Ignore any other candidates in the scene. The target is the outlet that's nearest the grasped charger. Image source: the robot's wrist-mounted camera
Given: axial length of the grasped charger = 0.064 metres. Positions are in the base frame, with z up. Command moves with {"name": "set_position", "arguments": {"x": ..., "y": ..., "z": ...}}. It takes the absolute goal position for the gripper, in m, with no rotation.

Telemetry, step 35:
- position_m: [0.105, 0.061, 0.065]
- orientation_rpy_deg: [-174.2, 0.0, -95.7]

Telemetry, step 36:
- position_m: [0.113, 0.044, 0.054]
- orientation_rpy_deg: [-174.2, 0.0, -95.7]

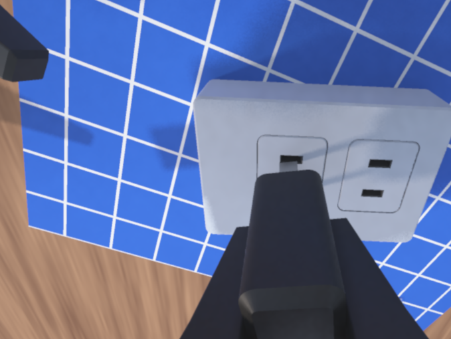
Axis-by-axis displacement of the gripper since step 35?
[0.008, -0.017, -0.011]
